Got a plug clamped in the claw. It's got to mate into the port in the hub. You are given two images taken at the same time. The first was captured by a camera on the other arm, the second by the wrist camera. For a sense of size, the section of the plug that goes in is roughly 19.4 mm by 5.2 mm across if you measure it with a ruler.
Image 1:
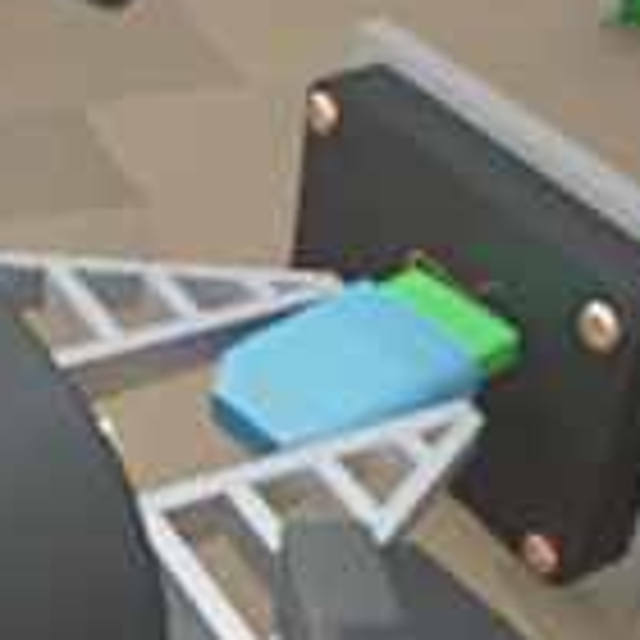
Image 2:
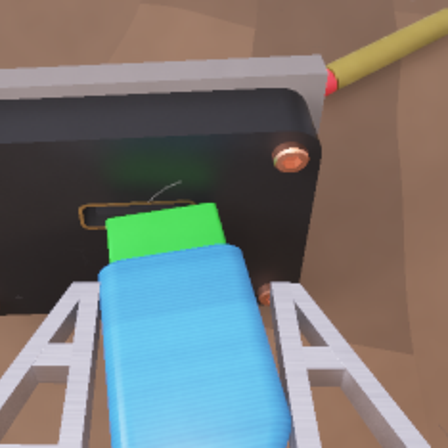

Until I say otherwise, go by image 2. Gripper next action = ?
Tilt the plug's back end 7.6° to the left, pivoting on its leading end. Shift the plug 4.2 mm to the left and 2.5 mm further from the camera. Then slide it straight in.
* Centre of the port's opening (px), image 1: (456, 306)
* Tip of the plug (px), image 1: (463, 314)
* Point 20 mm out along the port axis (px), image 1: (341, 348)
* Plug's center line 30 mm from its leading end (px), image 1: (302, 402)
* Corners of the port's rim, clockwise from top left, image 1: (415, 254), (506, 328), (498, 360), (409, 286)
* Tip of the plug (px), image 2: (161, 218)
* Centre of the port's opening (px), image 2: (138, 215)
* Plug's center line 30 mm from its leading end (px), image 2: (197, 412)
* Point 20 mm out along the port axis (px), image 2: (137, 326)
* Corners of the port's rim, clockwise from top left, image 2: (81, 207), (193, 202), (193, 222), (85, 227)
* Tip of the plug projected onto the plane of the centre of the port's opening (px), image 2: (161, 205)
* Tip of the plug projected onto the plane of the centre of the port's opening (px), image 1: (478, 309)
